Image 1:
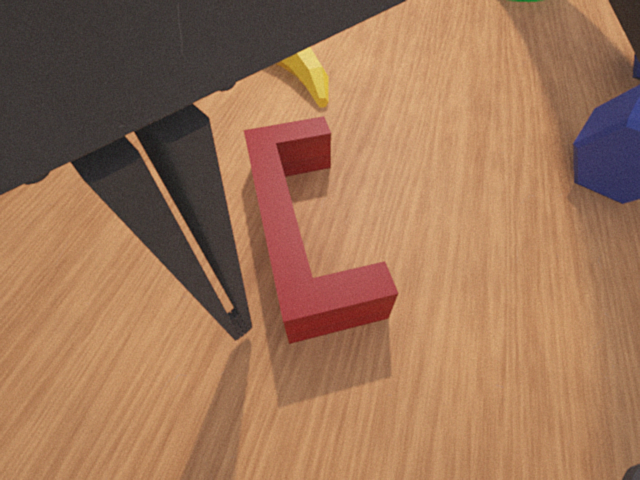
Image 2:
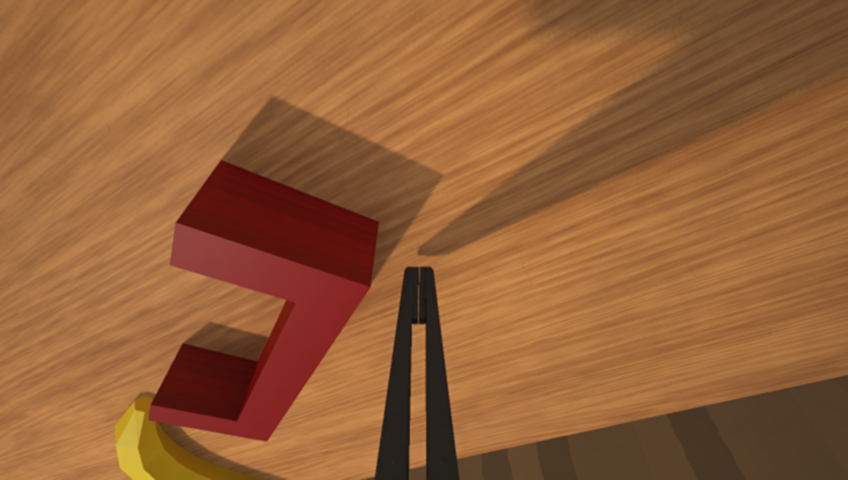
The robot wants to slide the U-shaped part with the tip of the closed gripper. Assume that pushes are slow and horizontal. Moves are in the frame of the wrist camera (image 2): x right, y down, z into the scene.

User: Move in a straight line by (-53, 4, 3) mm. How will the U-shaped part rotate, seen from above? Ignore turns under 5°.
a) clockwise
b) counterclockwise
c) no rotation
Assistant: b
